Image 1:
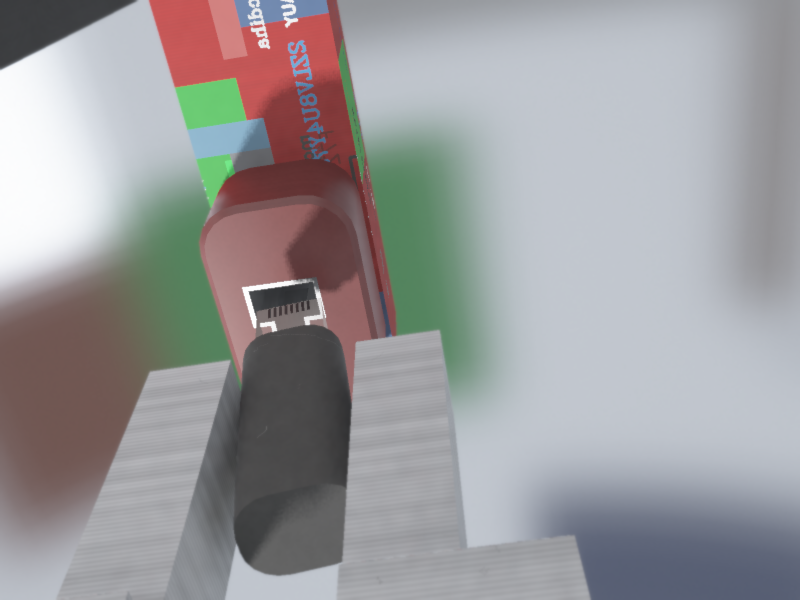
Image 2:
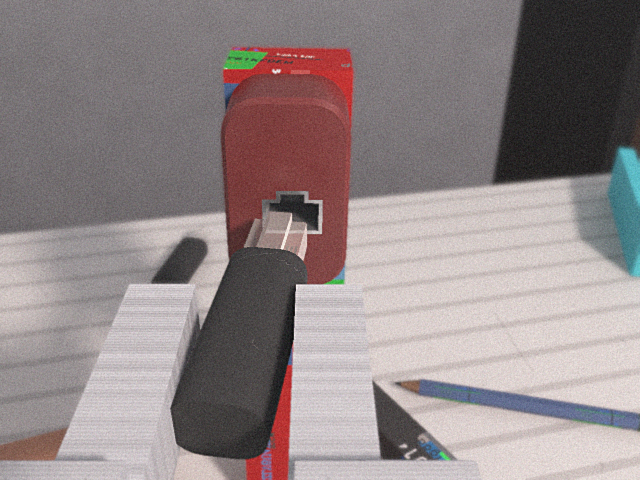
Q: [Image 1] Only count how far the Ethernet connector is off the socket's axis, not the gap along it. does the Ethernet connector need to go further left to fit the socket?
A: yes

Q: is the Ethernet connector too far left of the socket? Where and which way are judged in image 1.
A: no

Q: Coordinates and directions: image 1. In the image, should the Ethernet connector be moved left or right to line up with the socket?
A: Left

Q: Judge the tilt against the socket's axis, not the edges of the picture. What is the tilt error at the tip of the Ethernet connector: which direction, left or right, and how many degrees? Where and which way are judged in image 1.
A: Left, 6°

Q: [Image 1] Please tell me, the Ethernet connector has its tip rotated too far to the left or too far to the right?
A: Too far to the left.

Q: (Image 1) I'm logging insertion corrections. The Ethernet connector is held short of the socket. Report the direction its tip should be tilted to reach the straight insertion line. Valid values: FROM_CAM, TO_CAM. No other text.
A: TO_CAM

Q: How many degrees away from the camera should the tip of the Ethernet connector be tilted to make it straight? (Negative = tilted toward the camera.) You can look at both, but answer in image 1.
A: -7°

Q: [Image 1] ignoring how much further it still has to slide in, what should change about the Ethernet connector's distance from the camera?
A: make it farther

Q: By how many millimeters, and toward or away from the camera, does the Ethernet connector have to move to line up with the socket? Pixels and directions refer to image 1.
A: 1.1 mm away from the camera.
